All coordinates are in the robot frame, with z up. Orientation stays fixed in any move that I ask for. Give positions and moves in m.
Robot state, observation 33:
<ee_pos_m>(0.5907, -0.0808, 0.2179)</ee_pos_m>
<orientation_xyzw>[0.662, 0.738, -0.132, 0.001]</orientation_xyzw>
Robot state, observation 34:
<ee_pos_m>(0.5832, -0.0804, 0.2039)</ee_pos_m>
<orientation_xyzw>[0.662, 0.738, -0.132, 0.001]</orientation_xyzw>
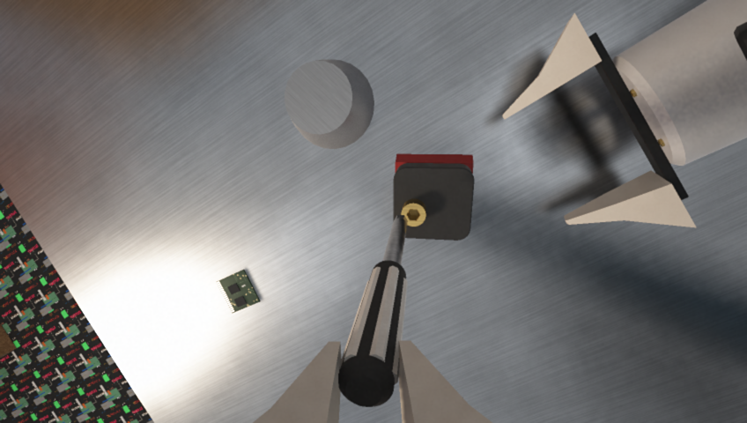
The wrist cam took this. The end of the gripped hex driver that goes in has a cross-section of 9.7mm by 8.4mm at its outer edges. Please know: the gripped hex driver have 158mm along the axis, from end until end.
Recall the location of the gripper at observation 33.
(0.5907, -0.0808, 0.2179)
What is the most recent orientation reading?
[0.662, 0.738, -0.132, 0.001]
